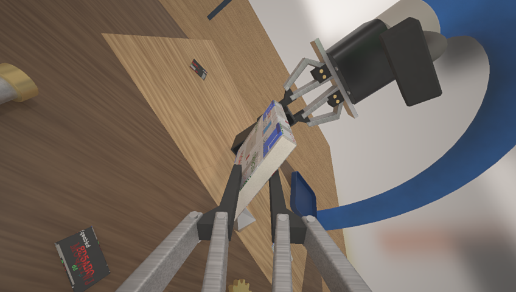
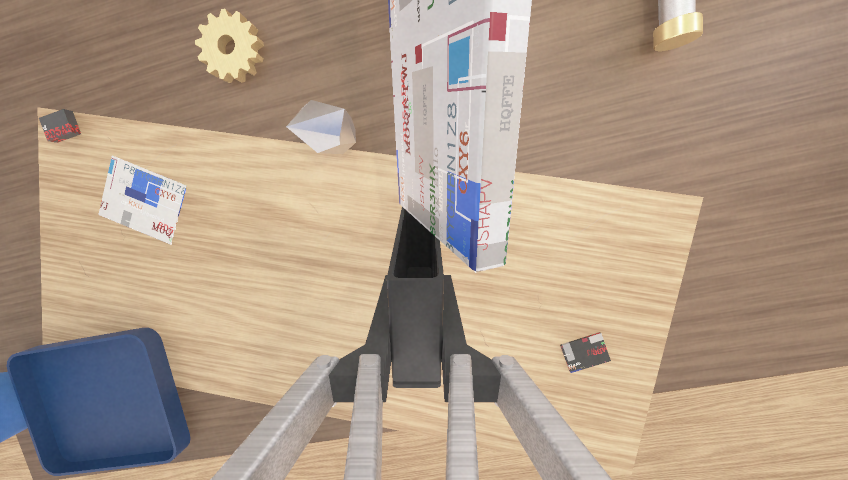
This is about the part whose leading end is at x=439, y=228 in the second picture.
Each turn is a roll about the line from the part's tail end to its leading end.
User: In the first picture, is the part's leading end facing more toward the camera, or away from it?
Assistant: away
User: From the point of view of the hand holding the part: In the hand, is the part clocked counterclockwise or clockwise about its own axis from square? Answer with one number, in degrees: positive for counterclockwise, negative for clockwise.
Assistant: -31
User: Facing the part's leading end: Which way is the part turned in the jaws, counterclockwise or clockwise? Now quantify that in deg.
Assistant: 31° counterclockwise
